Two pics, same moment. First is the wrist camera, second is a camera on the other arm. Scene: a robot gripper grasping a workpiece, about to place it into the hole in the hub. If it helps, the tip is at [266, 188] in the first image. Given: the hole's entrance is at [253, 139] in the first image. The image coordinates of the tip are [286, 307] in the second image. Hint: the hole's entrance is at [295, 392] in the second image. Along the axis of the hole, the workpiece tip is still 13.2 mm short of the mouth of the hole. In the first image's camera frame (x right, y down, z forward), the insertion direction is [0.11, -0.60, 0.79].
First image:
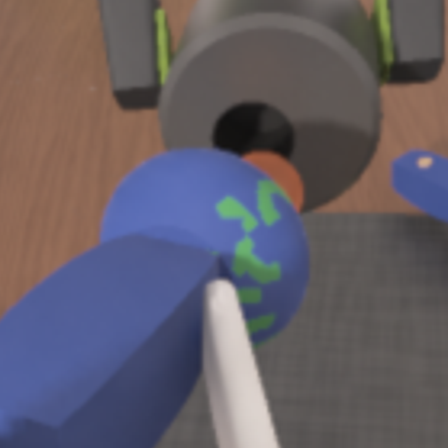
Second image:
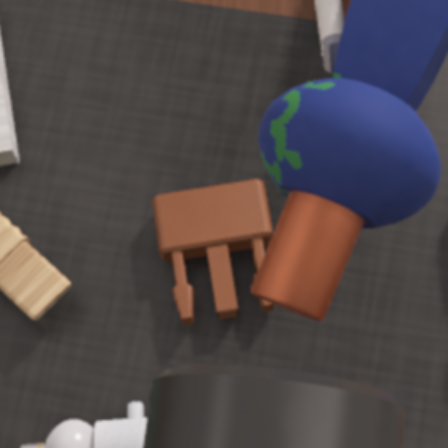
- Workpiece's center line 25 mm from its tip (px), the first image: [202, 256]
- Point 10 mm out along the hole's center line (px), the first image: [248, 169]
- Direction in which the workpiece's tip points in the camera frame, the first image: [0.39, -0.44, 0.81]
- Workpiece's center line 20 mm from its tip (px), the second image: [336, 185]
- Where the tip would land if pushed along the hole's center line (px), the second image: [276, 391]
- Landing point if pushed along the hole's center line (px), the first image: [271, 148]
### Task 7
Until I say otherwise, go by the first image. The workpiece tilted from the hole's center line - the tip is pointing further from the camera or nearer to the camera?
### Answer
Further
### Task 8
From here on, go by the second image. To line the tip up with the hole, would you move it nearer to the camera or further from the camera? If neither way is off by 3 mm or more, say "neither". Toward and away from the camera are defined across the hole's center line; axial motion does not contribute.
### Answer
neither
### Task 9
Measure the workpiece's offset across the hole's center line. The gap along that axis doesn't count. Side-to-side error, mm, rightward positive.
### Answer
-2.9 mm
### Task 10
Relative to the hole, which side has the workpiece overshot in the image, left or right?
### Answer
Left
